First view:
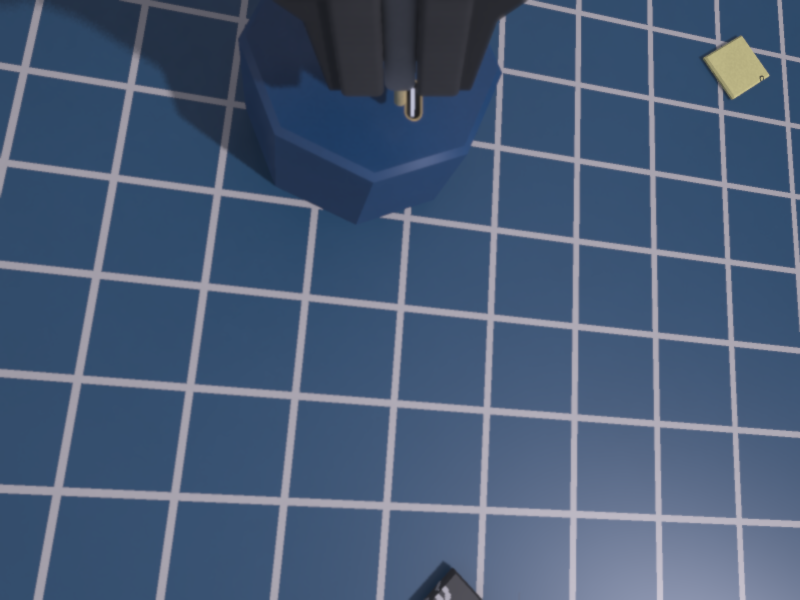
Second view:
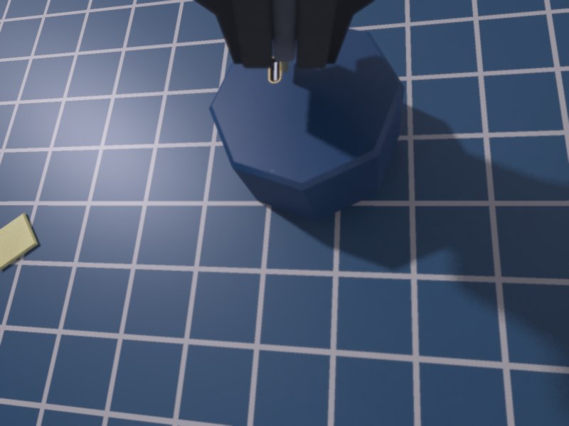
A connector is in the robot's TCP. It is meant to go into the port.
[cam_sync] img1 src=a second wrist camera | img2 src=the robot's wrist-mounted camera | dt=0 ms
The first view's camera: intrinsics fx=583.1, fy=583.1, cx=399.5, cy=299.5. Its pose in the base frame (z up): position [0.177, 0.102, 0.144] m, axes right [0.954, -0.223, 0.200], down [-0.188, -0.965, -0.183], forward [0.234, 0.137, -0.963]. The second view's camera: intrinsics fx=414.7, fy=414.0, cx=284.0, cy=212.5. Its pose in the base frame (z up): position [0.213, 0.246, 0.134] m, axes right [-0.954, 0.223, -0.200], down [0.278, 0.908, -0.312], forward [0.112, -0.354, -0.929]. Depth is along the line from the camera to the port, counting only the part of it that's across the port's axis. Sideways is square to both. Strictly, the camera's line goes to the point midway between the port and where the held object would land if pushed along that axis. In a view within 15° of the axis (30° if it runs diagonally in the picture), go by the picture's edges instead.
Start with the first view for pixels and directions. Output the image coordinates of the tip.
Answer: [400, 89]
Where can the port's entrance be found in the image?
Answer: [413, 100]
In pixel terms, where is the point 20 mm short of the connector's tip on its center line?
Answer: [400, 21]
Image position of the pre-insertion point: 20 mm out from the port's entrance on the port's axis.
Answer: [437, 44]
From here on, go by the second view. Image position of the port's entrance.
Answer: [274, 69]
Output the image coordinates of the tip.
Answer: [284, 61]
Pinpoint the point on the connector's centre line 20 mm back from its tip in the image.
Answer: [284, 12]
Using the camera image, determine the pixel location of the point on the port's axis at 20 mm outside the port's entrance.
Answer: [258, 21]
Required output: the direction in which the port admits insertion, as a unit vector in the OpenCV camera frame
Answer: [0.20, 0.31, 0.93]
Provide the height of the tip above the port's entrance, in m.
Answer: 0.003 m
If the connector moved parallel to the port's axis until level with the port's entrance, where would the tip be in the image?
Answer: [286, 68]
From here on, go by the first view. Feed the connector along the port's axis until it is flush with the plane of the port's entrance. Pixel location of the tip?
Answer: [396, 97]
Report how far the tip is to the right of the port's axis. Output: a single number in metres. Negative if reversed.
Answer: -0.004
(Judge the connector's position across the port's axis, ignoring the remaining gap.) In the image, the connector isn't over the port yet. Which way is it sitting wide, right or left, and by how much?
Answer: Left, 4 mm
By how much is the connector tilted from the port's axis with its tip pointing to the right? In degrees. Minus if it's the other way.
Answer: 12
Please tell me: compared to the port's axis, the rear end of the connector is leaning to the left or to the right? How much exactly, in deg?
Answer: Left, 12°
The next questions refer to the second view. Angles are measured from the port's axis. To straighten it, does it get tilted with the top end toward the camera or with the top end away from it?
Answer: Top away
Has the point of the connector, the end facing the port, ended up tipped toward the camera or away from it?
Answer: Away from it
